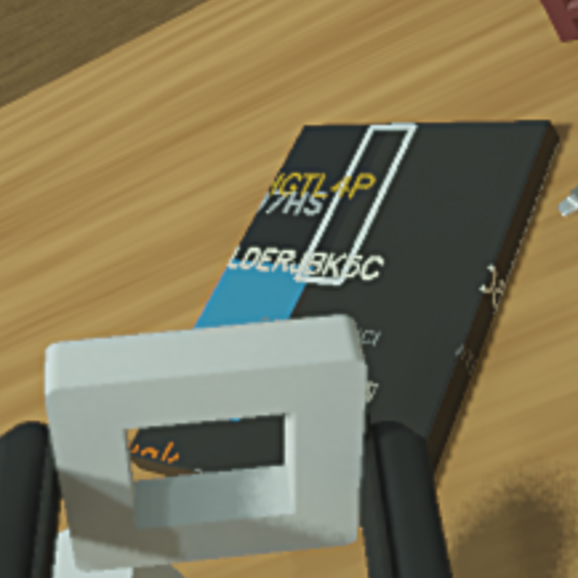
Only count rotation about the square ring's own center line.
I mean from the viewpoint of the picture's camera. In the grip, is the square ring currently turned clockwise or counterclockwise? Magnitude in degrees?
Counterclockwise, 2.6°
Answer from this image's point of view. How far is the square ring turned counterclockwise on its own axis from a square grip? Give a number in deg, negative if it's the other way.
+2.6
